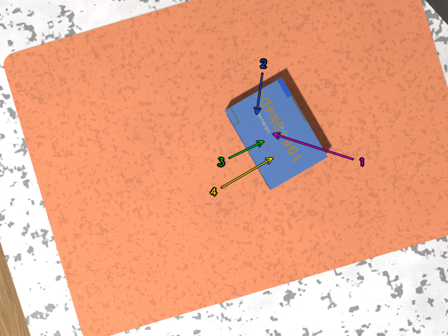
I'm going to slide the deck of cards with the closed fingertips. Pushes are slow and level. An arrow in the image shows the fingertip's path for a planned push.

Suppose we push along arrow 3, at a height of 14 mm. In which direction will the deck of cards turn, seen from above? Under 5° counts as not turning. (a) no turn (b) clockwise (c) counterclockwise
a
